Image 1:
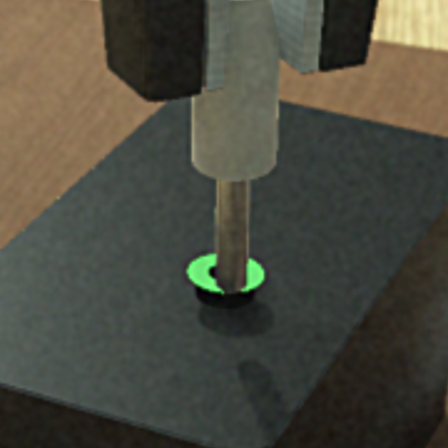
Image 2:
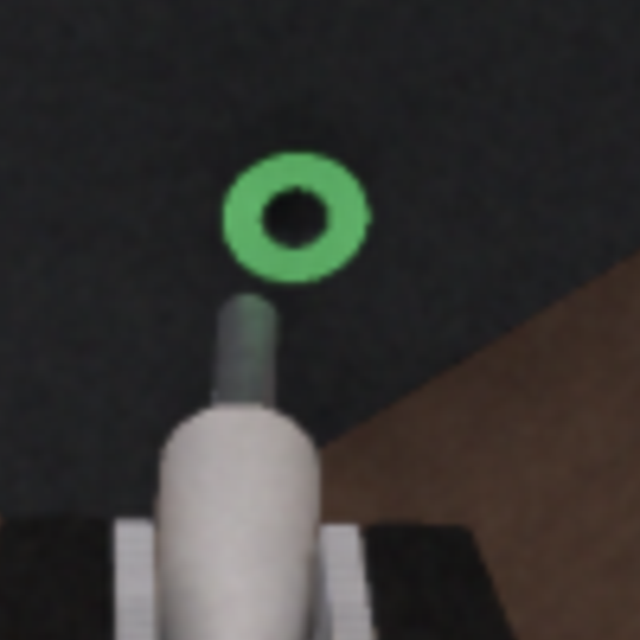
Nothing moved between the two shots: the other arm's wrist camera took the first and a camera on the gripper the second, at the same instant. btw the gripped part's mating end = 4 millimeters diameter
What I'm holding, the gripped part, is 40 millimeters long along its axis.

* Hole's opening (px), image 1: (225, 273)
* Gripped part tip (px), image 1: (231, 286)
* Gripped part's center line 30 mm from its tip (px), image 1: (236, 66)
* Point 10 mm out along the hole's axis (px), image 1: (230, 202)
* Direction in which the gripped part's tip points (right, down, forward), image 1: [-0.01, 0.80, 0.60]
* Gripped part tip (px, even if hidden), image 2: (247, 315)
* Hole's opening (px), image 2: (295, 218)
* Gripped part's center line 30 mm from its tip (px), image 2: (233, 587)
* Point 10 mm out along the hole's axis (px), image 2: (304, 291)
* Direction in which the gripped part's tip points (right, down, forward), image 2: [0.07, -0.52, 0.85]
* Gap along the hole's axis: 2.1 mm
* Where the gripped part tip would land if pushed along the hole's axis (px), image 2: (246, 300)
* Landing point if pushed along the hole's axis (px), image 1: (230, 301)

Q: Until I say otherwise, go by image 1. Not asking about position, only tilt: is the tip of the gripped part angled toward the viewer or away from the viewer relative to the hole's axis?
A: Away

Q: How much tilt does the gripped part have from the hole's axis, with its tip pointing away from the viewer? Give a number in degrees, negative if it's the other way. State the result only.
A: +5

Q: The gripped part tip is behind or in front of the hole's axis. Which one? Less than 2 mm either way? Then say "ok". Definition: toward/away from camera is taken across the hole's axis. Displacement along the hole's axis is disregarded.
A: In front

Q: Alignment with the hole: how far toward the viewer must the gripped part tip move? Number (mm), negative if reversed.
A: -6.9

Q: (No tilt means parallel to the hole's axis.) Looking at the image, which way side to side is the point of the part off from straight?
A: Right
